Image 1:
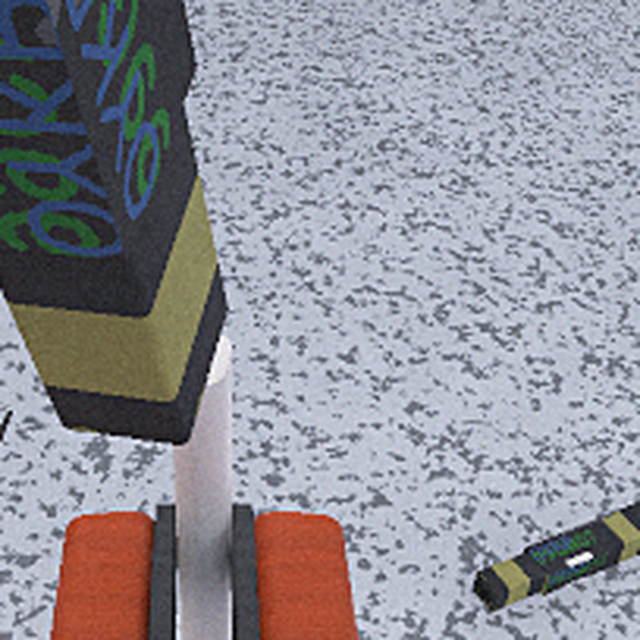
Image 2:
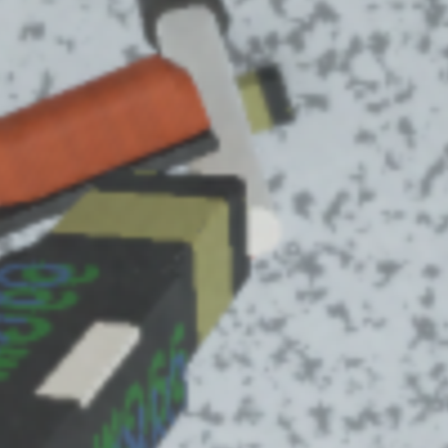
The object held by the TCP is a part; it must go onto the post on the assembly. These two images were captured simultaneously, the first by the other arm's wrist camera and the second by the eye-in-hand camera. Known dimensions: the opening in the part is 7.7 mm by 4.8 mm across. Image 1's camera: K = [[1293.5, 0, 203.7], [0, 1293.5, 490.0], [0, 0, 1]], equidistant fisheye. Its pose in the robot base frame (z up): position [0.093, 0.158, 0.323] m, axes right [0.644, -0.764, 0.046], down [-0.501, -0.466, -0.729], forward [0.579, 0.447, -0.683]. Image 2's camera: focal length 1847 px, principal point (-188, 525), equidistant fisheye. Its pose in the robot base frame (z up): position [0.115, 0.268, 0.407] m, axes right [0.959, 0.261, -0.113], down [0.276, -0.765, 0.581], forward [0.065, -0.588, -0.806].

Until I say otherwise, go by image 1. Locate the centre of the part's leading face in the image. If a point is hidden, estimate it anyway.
(146, 365)

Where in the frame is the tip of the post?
(200, 358)

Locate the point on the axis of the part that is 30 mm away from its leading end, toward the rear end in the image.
(46, 54)

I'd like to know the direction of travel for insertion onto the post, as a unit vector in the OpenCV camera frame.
[0.02, 0.75, 0.66]

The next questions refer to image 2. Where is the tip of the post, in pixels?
(239, 234)

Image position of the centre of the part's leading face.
(179, 223)

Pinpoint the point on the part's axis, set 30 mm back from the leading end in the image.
(51, 375)

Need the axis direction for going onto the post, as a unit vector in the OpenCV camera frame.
[0.11, -0.52, 0.85]

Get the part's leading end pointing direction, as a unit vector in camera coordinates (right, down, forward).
[0.46, -0.49, 0.74]

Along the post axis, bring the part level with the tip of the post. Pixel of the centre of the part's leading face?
(177, 212)

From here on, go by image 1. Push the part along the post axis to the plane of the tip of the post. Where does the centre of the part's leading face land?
(148, 394)

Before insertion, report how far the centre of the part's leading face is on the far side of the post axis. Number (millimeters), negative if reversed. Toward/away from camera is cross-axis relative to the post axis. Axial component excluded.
-4.2

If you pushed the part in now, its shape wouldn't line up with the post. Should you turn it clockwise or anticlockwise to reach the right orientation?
Turn it anticlockwise.

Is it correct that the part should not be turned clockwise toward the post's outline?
Yes

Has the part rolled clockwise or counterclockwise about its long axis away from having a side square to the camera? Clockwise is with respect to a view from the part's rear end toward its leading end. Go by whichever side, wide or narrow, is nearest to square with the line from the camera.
clockwise

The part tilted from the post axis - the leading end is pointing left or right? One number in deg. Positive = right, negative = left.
8

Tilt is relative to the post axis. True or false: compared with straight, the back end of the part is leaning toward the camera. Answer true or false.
true

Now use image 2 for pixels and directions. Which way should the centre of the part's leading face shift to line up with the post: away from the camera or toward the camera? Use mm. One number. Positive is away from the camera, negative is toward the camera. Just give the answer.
3.1
